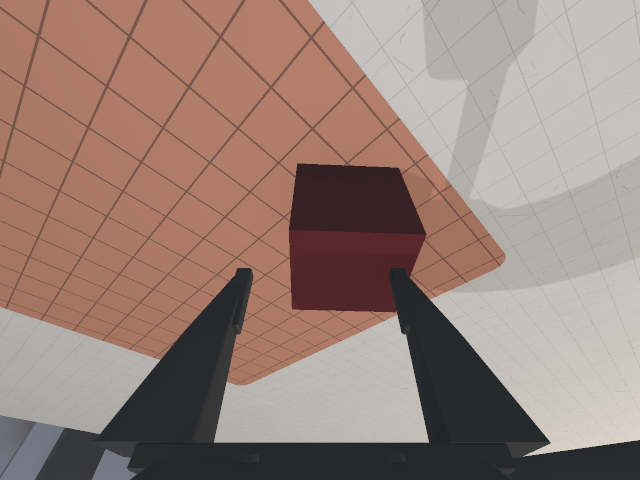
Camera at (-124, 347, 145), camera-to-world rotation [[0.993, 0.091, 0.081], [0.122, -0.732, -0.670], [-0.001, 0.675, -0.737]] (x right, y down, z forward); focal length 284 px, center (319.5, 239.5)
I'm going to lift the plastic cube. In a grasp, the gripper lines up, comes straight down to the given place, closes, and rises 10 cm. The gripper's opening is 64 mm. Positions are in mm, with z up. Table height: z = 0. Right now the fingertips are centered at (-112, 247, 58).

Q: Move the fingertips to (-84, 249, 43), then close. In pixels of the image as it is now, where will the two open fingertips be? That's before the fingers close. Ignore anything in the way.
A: (312, 253) and (437, 253)

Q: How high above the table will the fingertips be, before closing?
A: 43 mm

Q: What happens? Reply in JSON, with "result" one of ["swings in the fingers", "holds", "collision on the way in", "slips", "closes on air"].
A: {"result": "collision on the way in"}
